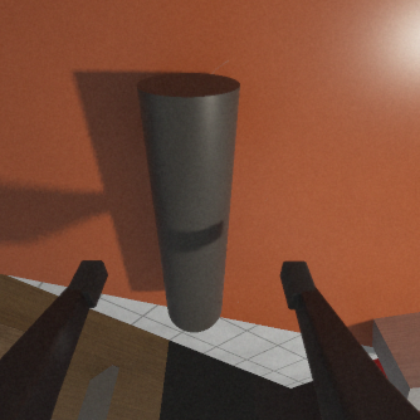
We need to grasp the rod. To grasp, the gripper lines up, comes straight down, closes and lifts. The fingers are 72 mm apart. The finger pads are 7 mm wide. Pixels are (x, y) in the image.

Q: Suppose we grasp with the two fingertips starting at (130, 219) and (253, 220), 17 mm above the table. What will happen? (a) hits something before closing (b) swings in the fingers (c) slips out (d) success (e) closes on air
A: d
